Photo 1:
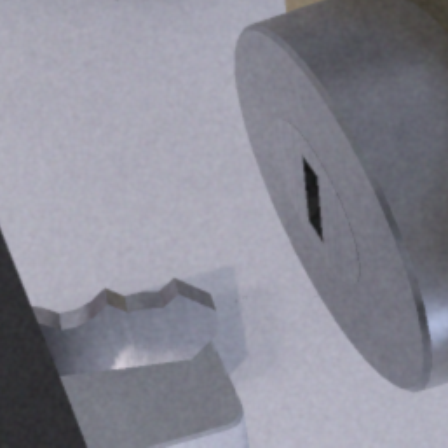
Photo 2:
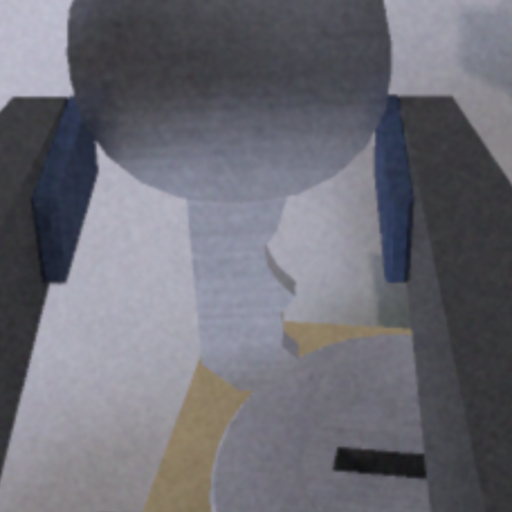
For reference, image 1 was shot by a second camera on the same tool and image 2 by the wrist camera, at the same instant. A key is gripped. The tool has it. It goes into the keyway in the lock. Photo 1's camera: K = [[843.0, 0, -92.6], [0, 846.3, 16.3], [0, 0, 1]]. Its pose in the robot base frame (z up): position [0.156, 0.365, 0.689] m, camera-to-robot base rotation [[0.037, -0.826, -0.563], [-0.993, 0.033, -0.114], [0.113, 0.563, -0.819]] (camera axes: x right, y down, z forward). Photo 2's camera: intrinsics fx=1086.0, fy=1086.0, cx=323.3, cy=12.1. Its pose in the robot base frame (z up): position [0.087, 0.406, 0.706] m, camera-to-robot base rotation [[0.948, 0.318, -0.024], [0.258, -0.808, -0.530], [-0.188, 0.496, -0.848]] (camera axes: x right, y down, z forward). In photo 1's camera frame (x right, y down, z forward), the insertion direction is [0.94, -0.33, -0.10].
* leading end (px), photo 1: (215, 312)
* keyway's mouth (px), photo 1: (313, 199)
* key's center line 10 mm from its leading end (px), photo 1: (108, 327)
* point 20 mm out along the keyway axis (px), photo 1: (92, 269)
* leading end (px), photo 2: (255, 382)
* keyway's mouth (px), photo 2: (383, 463)
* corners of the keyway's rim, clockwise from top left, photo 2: (337, 446), (435, 455), (432, 480), (331, 471)
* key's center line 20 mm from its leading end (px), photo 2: (240, 181)
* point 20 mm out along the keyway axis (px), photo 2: (364, 299)
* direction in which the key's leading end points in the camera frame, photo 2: [0.04, 0.93, 0.36]
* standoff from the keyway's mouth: 10.5 mm
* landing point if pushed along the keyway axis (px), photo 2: (271, 462)
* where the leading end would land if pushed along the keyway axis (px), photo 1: (325, 278)
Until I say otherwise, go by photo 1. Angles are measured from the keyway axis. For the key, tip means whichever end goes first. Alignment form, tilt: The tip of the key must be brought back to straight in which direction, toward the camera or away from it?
The tip must be brought back 3° away from the camera.
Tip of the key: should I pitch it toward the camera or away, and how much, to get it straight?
Away, 3°
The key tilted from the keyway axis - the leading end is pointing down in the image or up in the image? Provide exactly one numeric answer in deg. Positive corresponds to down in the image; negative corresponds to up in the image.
+9
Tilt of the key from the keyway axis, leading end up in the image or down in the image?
down
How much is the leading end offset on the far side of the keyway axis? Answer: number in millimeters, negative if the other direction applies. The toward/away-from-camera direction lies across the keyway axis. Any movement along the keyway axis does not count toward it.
+8.1
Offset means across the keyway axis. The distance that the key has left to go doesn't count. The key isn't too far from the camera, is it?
Yes, it is.
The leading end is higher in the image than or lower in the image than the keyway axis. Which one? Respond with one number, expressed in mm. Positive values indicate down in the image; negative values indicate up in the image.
+6.6
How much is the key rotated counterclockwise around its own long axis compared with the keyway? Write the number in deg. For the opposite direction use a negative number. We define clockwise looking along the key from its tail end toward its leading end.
+12
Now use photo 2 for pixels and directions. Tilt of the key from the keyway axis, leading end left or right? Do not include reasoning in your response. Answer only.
left
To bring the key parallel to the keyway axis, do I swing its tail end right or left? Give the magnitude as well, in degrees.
5 degrees left
